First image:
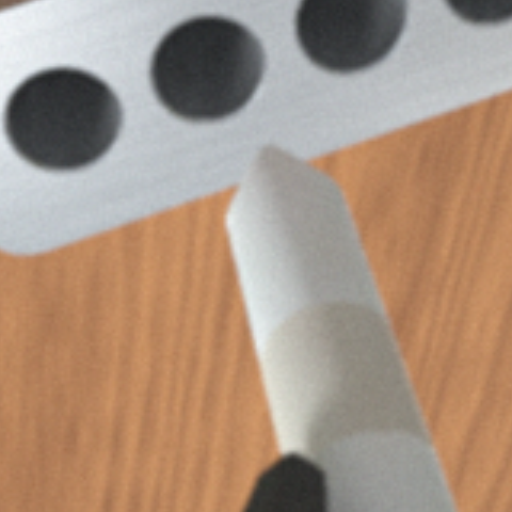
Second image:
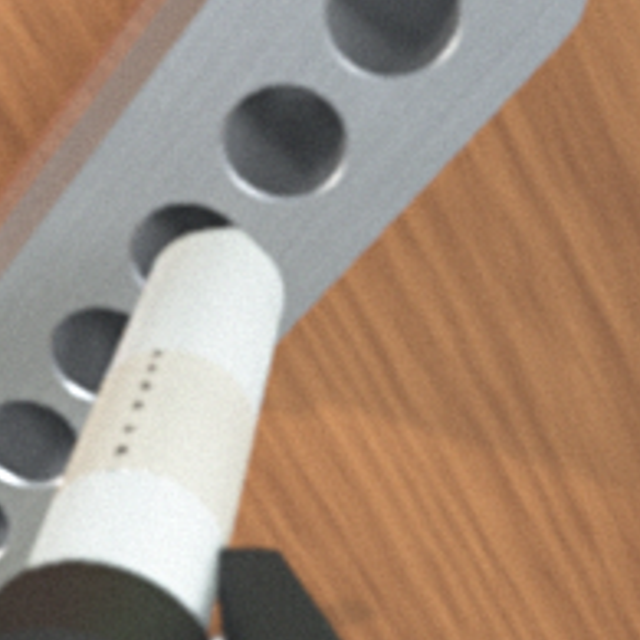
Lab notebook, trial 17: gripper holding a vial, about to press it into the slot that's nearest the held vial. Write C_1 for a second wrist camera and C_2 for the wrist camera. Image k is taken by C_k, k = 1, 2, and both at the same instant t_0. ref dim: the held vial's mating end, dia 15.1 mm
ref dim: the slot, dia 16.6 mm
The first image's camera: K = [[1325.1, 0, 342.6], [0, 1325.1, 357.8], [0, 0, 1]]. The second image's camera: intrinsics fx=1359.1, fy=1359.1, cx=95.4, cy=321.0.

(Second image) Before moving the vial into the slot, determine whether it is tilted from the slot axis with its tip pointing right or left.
Right
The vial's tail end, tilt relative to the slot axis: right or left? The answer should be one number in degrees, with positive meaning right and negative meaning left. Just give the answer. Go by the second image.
-2
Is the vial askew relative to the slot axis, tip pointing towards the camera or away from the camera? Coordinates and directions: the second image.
Away
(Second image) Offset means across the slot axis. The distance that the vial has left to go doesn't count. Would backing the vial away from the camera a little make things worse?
Yes
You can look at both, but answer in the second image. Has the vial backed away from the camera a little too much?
Yes
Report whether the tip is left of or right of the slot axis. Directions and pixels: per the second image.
Left
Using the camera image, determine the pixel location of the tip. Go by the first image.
(269, 156)
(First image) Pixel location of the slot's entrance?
(208, 71)
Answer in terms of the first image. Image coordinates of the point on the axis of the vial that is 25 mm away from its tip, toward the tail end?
(303, 271)
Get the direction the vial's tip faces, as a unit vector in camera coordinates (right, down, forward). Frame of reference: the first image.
[-0.20, -0.66, 0.72]
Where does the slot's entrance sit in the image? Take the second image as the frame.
(283, 144)
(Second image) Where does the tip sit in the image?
(232, 242)
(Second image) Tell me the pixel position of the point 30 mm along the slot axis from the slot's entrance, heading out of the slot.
(263, 250)
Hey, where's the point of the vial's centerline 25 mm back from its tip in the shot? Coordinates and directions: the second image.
(199, 342)
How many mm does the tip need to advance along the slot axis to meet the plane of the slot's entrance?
24.5 mm
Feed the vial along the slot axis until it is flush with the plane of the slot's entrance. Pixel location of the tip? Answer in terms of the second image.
(252, 157)
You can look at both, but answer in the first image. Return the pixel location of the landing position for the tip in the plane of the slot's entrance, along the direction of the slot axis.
(240, 74)
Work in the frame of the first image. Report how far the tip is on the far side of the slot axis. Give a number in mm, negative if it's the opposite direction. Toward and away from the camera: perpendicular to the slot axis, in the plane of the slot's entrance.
2.1
